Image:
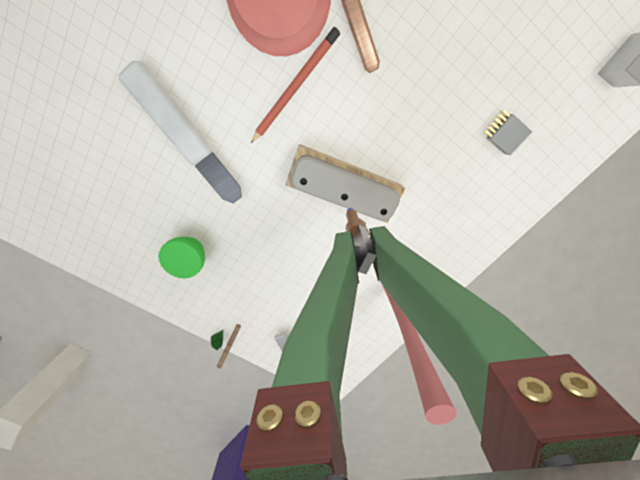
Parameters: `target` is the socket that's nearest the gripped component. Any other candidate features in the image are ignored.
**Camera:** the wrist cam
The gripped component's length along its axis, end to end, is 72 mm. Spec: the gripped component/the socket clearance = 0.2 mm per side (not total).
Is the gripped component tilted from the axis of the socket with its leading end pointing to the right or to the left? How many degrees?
Left, 1 degree
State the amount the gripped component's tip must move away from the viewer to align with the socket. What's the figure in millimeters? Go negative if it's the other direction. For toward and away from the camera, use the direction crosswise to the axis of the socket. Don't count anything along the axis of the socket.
-3.8
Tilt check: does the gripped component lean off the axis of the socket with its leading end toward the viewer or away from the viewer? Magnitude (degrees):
Toward, 2 degrees
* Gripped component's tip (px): (350, 211)
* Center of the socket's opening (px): (344, 197)
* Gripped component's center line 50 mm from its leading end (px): (360, 243)
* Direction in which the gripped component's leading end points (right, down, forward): [-0.02, -0.44, 0.90]
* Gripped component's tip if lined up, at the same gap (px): (346, 206)
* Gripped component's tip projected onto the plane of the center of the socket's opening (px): (347, 201)
